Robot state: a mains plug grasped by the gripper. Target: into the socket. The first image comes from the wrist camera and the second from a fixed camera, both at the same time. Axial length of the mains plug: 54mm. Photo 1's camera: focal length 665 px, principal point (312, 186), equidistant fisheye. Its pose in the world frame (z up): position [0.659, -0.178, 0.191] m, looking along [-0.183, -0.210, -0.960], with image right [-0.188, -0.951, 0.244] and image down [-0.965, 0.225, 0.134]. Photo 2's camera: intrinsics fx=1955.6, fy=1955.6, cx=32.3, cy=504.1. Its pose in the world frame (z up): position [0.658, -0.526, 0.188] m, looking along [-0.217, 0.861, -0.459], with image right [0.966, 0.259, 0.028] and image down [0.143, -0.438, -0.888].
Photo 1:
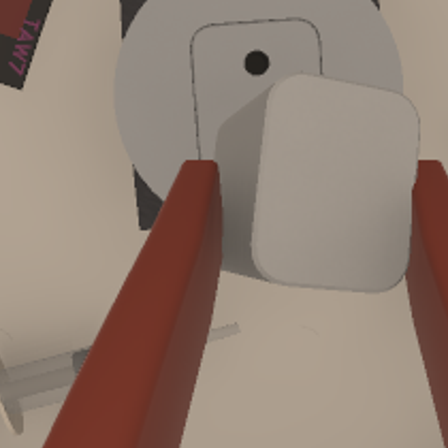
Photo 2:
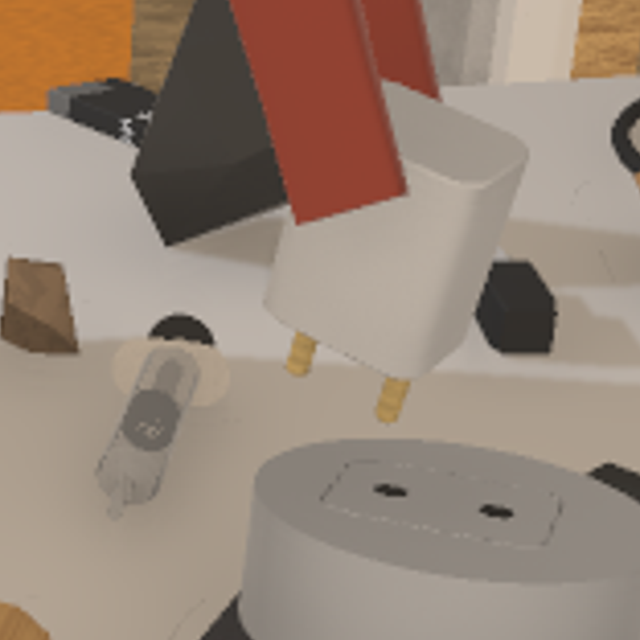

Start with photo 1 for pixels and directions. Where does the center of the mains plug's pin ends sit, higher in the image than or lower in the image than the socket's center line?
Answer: Lower
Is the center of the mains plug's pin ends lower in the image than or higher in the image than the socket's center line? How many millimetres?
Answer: 22.0 mm lower
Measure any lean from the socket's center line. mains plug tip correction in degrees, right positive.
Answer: 13
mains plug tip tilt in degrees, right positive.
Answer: -13
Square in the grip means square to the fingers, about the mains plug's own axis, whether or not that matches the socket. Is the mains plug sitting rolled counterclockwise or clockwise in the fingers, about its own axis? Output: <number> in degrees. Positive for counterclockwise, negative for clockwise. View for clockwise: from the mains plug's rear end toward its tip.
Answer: -6
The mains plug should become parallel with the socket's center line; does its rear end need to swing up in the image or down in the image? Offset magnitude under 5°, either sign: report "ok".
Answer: Down
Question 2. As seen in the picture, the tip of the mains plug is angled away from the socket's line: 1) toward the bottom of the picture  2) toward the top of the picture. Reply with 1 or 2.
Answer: 1
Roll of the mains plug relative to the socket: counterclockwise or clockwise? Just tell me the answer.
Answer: Clockwise
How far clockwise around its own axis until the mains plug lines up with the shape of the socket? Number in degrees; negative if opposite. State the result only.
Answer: -13
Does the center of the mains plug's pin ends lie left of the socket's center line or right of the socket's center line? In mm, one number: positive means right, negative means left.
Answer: -2.5
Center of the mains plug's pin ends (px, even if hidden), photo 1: (252, 200)
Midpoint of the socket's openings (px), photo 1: (259, 101)
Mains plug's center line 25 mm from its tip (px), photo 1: (284, 194)
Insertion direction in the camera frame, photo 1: [-0.12, -0.15, 0.98]
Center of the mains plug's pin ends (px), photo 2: (340, 394)
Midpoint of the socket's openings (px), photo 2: (443, 501)
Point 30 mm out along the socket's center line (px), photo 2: (469, 339)
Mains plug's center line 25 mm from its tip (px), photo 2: (377, 277)
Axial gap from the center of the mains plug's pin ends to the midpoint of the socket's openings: 14.9 mm
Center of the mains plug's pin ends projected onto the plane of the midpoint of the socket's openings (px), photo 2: (330, 471)
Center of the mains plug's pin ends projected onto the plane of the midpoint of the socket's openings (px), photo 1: (250, 190)
